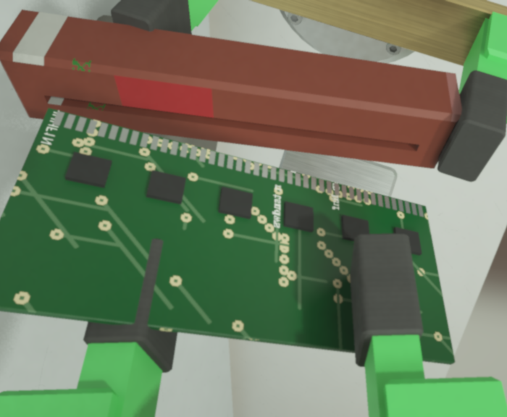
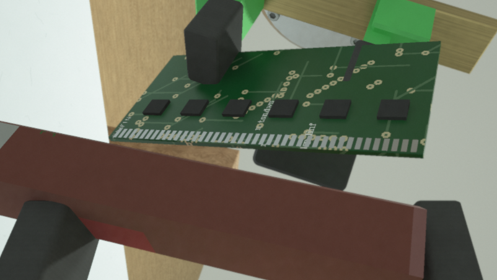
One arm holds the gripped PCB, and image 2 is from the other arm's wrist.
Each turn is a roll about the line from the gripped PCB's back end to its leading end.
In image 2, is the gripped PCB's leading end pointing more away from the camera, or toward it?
Toward
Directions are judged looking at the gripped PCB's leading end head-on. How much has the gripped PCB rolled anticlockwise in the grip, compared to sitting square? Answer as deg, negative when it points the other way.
23.8
